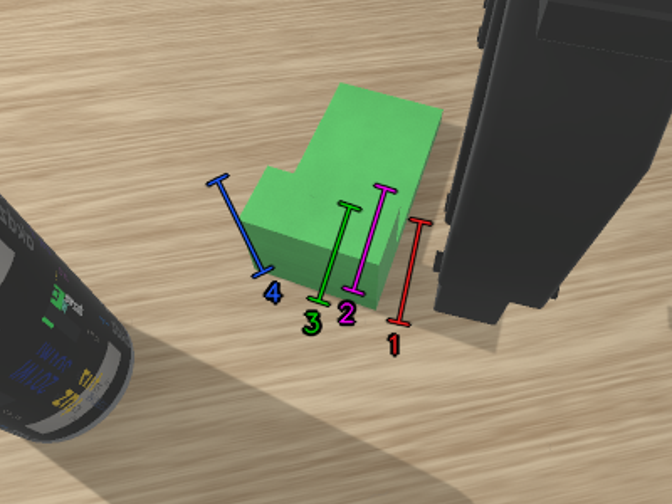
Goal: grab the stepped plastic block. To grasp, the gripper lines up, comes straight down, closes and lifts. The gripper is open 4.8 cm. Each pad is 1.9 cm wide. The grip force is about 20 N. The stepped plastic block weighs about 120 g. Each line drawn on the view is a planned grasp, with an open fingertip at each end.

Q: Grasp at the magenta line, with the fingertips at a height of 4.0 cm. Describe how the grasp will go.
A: It's held firmly, and lifts cleanly.
